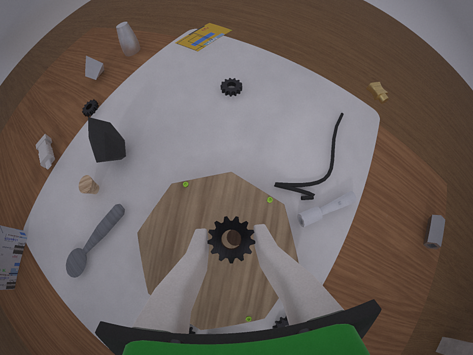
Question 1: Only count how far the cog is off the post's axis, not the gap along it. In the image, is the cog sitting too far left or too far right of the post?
Left
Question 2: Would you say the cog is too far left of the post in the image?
Yes
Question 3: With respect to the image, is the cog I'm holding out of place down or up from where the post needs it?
down
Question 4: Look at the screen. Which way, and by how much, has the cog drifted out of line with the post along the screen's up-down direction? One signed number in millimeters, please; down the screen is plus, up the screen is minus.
+1.3 mm
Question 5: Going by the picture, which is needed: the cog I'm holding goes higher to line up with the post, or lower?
higher
